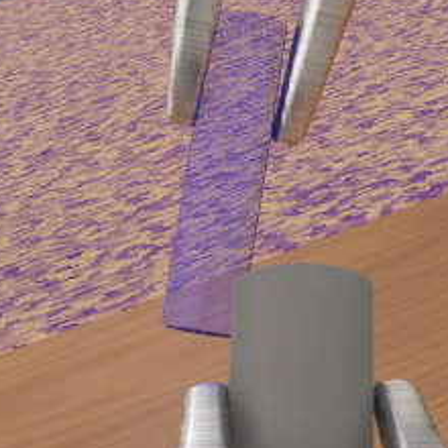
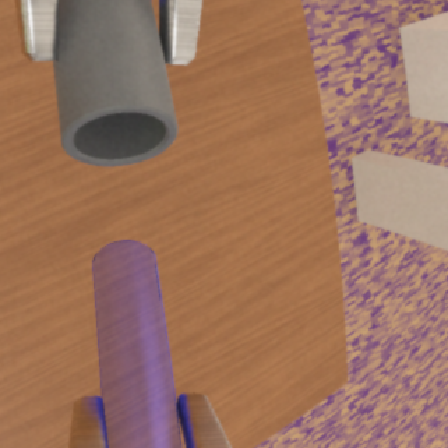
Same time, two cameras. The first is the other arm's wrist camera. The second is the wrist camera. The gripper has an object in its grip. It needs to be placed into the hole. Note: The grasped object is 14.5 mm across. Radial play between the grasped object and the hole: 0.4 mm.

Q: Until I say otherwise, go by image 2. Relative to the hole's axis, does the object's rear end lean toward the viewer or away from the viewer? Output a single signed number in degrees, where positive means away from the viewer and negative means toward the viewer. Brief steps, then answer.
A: If it were straight, the object would be seen about 70° from end-on
It's seen about 51° from end-on
Its rear end leans 70 - 51 = 19° toward the viewer, so its tip points away from the viewer
=> -19
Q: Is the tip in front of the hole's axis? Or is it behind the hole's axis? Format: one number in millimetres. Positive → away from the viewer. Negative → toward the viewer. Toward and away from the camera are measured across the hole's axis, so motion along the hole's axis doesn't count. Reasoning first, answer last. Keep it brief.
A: Image 2: tip at [123, 259], hole at [120, 139]
Image 1: tip at [199, 332], hole at [302, 285]
Let g be the gap along the axis, d the offset away from image 2's camera, and s the offset to the right in image 2
s ≈ -2.3 mm
In image 2 it looks 26.5 mm out along the axis: 0.87 g + 0.5 d + 0.01 s = 26.5
In image 1 it looks -8.7 mm out along the axis: 0.95 g - 0.27 d + 0.14 s = -8.7
Solving: g = 4.2 mm, d = 45.8 mm
=> 45.8
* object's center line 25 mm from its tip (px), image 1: [222, 195]
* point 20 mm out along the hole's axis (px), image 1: [303, 152]
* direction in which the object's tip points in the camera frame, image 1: [-0.16, 0.99, -0.02]
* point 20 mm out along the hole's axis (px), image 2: [135, 254]
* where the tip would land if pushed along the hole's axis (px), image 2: [121, 241]
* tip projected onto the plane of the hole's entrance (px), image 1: [198, 354]
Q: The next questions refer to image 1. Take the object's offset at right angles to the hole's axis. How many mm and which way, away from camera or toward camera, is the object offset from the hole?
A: 42.8 mm away from the camera.
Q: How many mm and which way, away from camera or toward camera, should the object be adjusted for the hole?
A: 42.8 mm toward the camera.
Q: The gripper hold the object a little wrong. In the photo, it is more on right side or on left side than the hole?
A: Left side
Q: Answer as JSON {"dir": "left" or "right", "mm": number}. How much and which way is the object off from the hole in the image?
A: {"dir": "left", "mm": 15.8}
